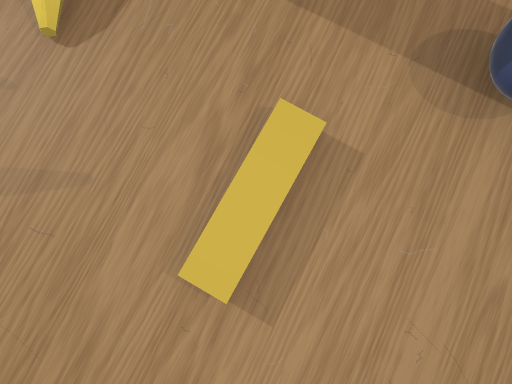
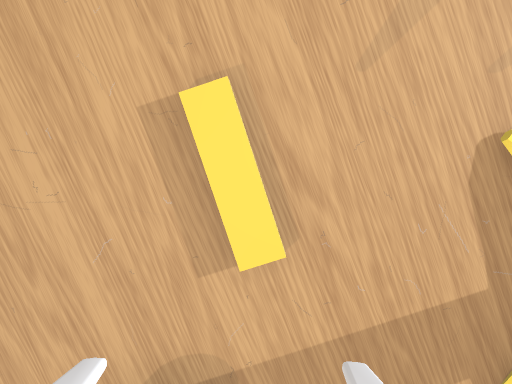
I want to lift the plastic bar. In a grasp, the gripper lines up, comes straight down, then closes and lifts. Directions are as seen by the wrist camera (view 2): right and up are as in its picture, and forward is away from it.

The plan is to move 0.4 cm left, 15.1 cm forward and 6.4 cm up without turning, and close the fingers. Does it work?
Yes.

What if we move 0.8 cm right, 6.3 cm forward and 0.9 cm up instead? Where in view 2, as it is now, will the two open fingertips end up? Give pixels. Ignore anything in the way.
[173, 286] and [331, 288]

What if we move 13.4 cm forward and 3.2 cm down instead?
[182, 326] and [298, 328]

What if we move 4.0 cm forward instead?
[142, 322] and [321, 325]
